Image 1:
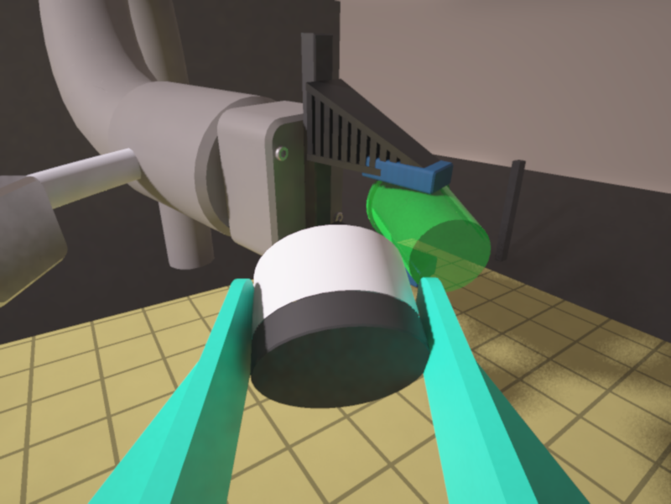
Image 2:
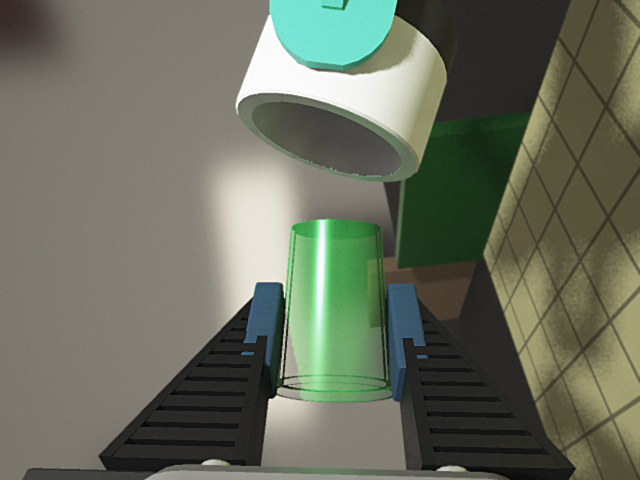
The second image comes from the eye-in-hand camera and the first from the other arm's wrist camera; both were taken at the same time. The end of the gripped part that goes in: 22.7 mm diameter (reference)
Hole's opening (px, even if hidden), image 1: (329, 277)
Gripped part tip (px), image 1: (449, 257)
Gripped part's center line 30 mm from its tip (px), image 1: (415, 213)
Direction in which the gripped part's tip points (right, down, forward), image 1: [0.12, 0.49, -0.86]
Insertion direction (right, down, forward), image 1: [0.11, 0.73, -0.67]
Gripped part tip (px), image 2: (335, 228)
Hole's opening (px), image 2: (325, 143)
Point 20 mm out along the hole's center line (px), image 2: (290, 245)
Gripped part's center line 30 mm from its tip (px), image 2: (334, 350)
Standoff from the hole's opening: 9 mm
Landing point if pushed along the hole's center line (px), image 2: (346, 197)
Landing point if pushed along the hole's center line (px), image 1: (460, 282)
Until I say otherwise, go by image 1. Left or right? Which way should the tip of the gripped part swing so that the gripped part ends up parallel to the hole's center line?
Left
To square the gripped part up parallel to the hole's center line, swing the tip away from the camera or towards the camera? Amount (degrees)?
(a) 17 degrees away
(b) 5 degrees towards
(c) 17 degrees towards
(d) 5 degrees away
a
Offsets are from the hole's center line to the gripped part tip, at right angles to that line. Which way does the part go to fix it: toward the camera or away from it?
Toward the camera, 16 mm.
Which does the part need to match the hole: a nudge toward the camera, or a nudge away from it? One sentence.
It needs a nudge toward the camera.
